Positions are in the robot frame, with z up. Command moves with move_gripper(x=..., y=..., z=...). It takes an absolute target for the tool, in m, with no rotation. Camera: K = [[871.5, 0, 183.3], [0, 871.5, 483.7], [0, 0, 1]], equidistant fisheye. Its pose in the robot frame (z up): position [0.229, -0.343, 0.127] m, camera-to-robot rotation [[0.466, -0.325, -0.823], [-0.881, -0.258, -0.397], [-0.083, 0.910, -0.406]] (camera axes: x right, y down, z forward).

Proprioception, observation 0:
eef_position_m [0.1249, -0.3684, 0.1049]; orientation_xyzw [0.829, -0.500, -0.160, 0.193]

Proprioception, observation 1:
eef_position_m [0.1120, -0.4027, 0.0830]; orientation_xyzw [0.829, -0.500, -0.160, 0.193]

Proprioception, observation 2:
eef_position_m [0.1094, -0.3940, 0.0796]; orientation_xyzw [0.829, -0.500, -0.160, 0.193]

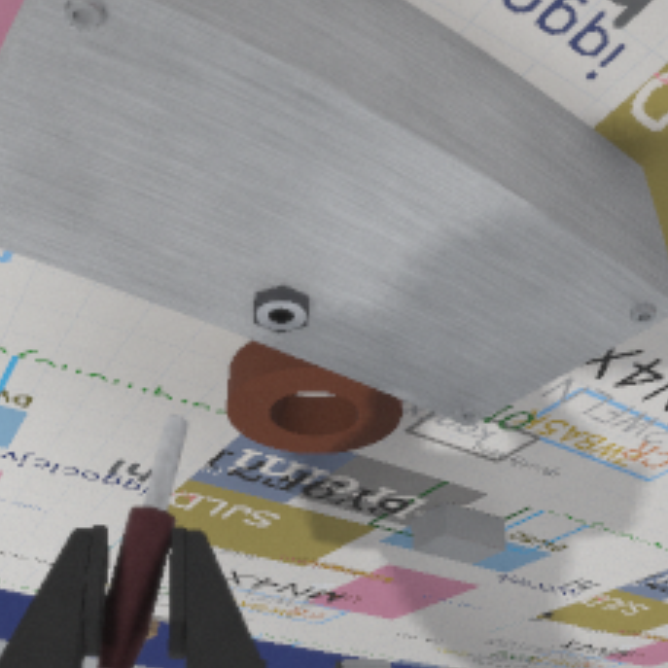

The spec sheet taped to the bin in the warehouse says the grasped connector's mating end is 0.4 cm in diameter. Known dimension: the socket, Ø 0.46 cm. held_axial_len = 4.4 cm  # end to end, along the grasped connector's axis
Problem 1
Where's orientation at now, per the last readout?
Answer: [0.829, -0.500, -0.160, 0.193]

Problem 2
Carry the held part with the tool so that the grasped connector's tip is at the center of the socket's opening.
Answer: move_gripper(x=0.1202, y=-0.4067, z=0.0598)

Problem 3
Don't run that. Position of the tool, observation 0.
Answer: [0.1249, -0.3684, 0.1049]

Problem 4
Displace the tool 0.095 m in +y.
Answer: move_gripper(x=0.1094, y=-0.2990, z=0.0796)
